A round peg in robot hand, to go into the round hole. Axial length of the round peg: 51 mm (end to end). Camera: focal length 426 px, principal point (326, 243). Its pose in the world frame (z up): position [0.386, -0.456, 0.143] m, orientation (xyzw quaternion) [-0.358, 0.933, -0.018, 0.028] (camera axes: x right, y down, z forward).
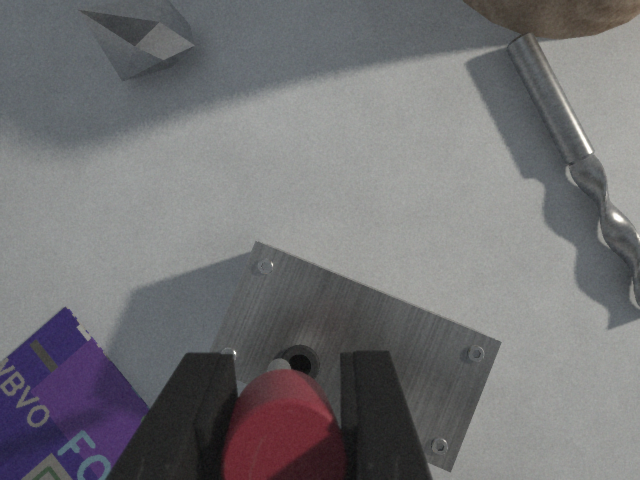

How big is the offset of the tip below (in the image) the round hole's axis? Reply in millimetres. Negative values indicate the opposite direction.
-0.8
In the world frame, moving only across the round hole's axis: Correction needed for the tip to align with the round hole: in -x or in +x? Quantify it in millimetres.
3.7 mm -x
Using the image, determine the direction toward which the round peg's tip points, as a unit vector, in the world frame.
[0.13, 0.11, -0.99]
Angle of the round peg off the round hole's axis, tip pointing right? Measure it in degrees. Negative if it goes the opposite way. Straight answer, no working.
-9.6
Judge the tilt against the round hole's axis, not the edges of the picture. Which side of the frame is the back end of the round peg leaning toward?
Right
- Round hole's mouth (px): (299, 366)
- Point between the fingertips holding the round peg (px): (289, 399)
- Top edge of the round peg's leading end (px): (279, 358)
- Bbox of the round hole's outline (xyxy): [287, 354, 311, 378]
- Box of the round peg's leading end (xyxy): [267, 358, 291, 382]
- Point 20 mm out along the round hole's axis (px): (290, 387)
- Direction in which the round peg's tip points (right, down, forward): [-0.13, 0.05, 0.99]
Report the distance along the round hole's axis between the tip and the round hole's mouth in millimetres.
Hard to tell when looking along the axis: about 0 to 12 mm. A look from the side would help.
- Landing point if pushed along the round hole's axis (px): (283, 363)
